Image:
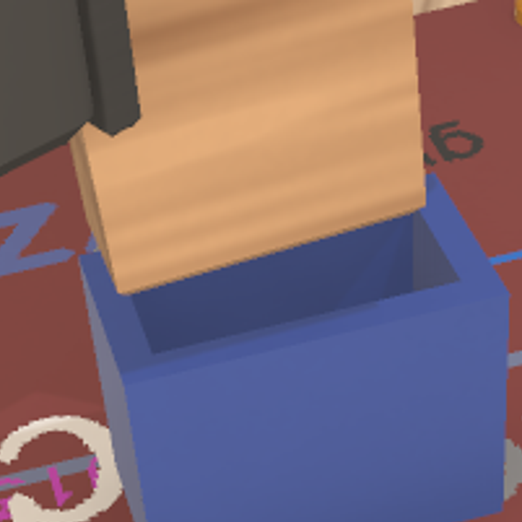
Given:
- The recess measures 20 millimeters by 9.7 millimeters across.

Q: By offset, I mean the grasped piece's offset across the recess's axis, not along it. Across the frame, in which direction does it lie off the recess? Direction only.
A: left

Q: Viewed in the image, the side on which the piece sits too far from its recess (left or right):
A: Left

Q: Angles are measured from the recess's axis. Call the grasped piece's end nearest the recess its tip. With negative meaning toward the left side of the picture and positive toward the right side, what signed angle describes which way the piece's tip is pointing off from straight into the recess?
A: +3°

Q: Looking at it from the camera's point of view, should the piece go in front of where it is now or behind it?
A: behind
